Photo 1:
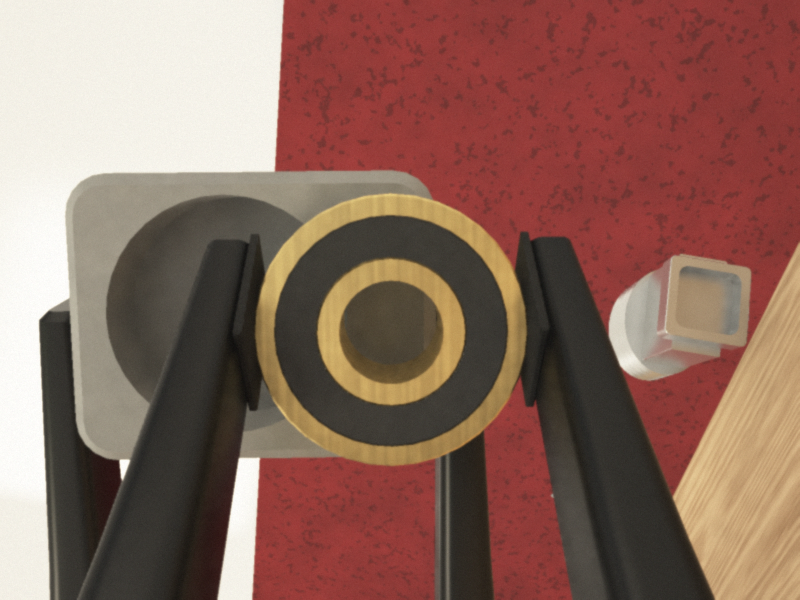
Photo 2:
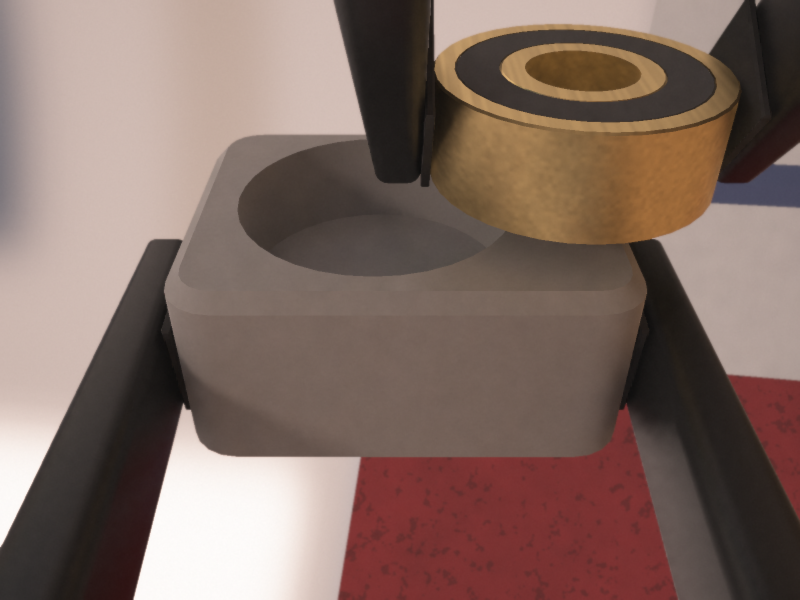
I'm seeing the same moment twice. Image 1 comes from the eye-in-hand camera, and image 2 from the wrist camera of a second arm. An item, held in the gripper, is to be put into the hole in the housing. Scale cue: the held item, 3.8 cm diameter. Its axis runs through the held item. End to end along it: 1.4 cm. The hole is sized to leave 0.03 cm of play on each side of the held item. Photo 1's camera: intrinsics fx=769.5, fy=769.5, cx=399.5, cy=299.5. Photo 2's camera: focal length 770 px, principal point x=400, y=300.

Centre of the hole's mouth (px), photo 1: x=226, y=315
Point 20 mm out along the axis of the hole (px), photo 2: x=373, y=57
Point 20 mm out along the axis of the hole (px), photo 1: x=196, y=334
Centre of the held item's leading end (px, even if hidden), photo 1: x=390, y=319
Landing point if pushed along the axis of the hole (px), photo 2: x=563, y=198

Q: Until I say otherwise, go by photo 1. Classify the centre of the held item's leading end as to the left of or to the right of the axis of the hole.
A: Right

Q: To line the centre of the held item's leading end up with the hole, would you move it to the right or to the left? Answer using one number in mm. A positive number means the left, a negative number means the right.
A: +26.4
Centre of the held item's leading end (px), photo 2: x=568, y=169
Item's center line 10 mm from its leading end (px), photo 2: x=578, y=100
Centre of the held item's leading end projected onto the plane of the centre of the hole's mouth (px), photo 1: x=390, y=315
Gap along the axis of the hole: 4.5 mm
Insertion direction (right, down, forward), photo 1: [-0.02, -0.11, 0.99]
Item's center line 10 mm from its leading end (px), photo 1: x=391, y=328
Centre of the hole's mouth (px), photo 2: x=376, y=197

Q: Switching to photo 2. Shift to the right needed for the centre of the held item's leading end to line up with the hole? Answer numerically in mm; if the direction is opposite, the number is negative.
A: -26.2

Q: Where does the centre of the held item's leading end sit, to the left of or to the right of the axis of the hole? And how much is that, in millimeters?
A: Right, 26.2 mm
